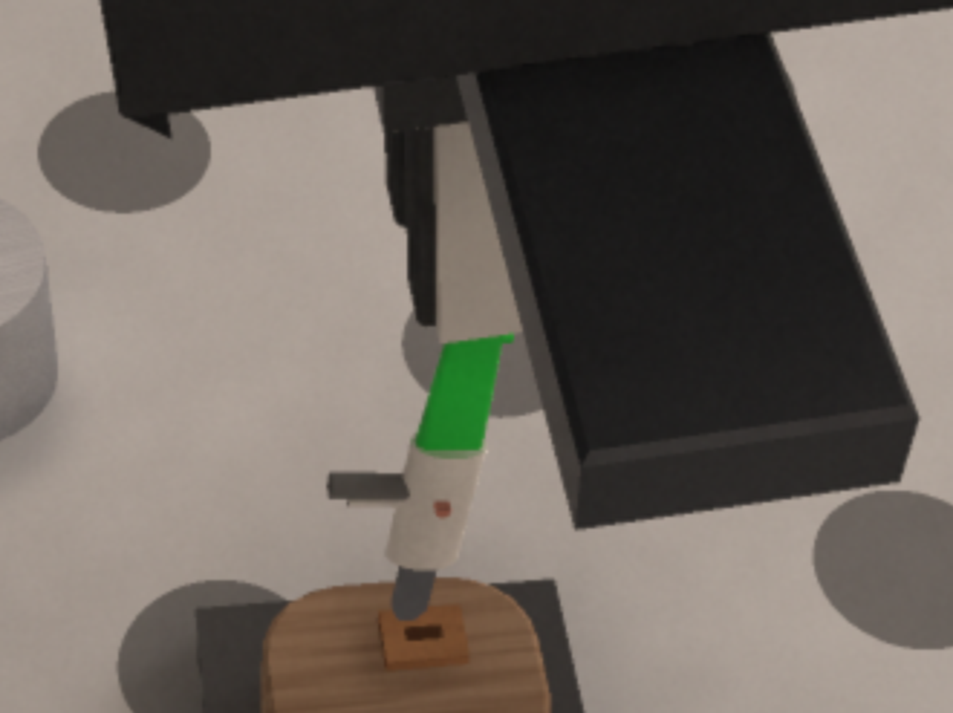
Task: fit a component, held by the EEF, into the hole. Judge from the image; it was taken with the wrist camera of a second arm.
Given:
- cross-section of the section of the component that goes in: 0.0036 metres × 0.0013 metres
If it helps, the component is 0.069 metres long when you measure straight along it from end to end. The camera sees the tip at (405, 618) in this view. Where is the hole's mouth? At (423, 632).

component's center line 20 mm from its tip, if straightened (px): (419, 501)

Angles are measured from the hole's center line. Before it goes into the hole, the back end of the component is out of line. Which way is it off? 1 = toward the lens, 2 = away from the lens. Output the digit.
2

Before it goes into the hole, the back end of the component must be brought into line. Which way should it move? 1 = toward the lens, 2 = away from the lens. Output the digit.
1

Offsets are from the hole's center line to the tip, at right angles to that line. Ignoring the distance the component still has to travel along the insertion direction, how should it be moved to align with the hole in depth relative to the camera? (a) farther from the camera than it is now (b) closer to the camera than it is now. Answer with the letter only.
a
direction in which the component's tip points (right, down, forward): [-0.15, 0.68, 0.72]

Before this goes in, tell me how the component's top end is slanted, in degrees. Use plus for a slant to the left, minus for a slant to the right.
-5°
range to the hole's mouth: 21.8 cm
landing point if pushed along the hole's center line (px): (402, 645)
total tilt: 12 degrees
